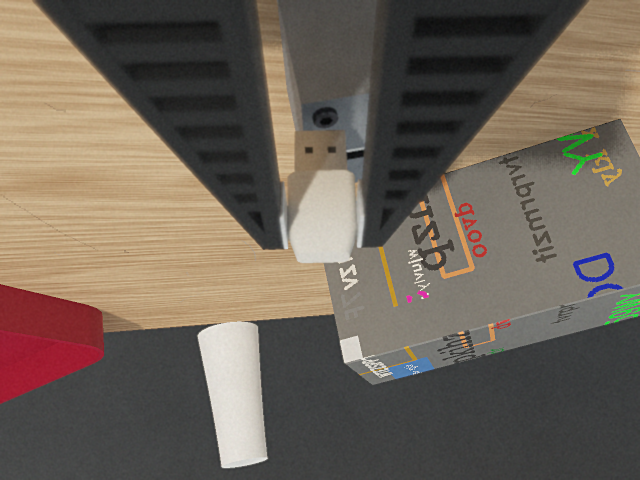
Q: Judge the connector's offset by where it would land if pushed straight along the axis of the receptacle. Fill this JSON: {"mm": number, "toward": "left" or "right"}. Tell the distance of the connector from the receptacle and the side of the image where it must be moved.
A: {"mm": 8.6, "toward": "right"}

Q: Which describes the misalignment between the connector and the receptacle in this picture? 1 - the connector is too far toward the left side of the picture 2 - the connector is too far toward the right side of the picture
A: 1

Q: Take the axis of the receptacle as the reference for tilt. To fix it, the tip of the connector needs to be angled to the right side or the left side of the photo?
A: It needs to be angled to the left side.

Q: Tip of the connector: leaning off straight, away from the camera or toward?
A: Away

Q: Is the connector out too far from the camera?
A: No

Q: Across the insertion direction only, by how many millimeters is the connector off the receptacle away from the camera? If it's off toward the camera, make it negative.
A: -19.7 mm
